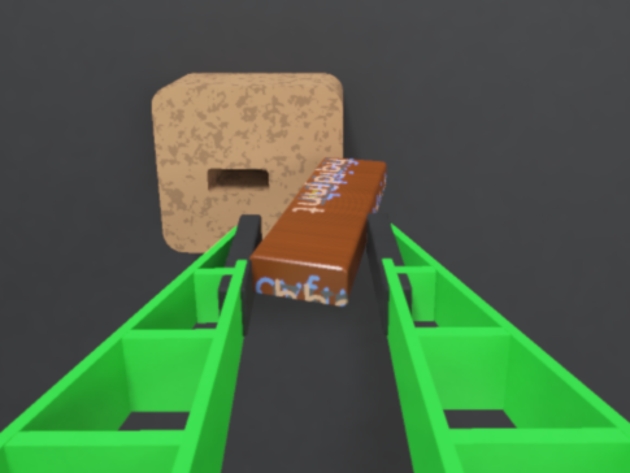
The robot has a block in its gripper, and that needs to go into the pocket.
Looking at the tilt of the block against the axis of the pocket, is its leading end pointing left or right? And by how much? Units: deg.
right, 11°
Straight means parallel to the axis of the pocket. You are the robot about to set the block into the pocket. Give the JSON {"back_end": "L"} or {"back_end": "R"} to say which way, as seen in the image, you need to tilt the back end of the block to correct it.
{"back_end": "R"}
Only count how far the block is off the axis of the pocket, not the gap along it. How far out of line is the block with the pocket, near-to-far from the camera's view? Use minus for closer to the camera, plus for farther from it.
-16.0 mm
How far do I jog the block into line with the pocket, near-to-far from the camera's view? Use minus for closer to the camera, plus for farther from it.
+16.0 mm
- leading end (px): (354, 171)
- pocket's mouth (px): (238, 181)
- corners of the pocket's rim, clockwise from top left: (206, 168), (268, 169), (269, 194), (208, 193)
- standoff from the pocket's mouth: 4.3 mm
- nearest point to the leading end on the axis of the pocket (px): (235, 186)
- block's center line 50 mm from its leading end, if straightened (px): (356, 258)
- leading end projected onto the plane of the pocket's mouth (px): (353, 166)
